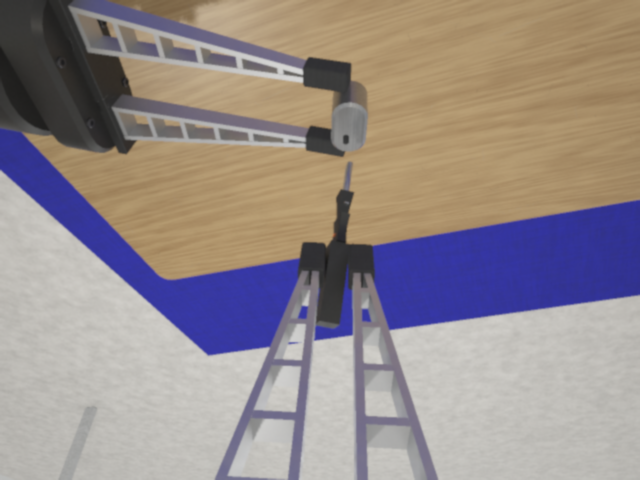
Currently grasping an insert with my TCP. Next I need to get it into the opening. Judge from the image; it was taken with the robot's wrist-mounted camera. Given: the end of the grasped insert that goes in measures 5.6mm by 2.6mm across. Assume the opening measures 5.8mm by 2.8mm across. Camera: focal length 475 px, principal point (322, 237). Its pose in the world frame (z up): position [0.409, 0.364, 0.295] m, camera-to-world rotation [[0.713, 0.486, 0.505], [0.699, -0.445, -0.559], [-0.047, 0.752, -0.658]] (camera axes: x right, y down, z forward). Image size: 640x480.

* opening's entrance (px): (345, 139)

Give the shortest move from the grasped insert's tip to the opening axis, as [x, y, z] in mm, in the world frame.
[-4.1, 1.4, 0.2]
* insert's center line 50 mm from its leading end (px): (334, 270)
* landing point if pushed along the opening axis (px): (349, 146)
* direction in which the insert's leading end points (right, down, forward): [0.14, -0.92, 0.37]

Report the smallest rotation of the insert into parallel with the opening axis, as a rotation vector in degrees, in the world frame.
[-15, -7, 0]
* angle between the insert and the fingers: 37°

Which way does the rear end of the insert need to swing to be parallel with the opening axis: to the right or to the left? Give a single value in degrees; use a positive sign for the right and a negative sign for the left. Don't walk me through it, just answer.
6

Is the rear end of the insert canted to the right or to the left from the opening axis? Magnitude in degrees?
left, 6°

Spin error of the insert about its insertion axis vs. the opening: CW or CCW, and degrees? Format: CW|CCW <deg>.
CW 14

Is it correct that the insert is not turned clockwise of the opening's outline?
No
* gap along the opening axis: 11.9 mm

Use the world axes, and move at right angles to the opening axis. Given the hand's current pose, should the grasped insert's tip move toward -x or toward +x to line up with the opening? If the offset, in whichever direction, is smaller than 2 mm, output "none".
-x

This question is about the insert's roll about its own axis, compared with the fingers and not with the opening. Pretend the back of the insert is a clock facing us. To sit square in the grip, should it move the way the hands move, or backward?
It should move backward, 13°.
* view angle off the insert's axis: 59°

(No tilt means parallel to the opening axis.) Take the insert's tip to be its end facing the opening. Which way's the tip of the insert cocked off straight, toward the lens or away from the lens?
Toward

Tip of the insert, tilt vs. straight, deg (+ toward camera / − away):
16°

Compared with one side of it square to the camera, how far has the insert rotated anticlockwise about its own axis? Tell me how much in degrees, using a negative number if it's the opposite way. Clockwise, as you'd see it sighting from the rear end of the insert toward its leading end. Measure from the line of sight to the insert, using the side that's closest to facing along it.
-11

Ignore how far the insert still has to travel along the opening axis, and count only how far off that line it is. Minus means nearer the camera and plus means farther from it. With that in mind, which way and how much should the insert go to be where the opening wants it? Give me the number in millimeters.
-3.9 mm

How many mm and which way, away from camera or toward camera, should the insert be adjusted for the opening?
3.9 mm toward the camera.
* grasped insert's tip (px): (349, 164)

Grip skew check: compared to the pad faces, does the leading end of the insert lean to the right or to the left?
right
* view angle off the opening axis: 41°

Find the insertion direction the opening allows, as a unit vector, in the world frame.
[-0.04, 0.05, -1.00]
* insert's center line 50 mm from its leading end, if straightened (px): (347, 256)
